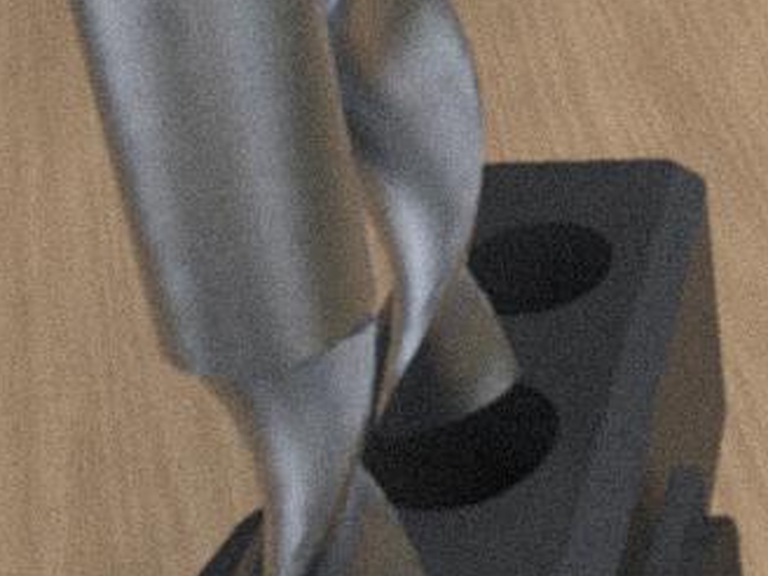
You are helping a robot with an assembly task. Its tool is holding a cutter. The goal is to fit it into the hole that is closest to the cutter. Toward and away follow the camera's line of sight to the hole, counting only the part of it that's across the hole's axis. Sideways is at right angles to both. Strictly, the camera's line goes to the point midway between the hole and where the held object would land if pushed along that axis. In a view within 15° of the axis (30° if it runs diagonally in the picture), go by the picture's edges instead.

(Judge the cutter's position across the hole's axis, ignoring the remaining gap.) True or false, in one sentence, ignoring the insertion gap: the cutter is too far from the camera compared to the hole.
False, it is not too far from the camera.
